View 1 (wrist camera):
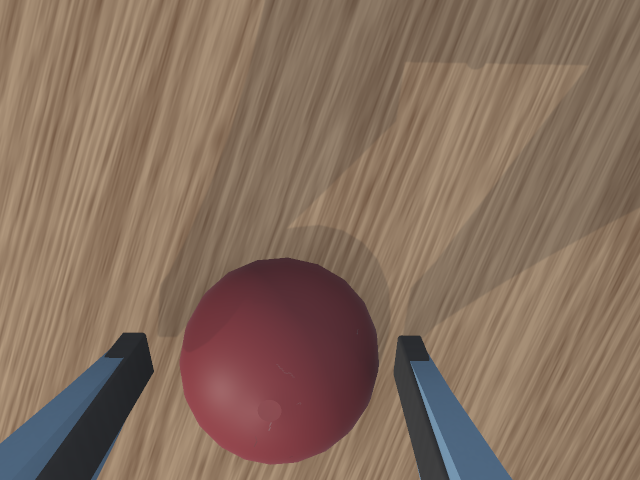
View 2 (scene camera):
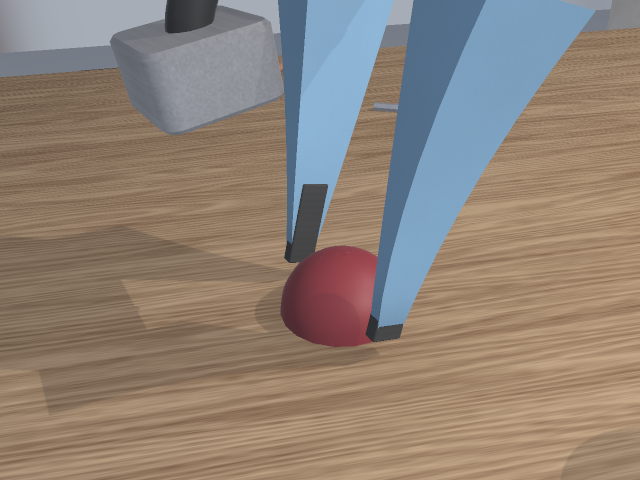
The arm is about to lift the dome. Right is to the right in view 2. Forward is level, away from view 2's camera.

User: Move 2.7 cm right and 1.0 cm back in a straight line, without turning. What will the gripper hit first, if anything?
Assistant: The dome
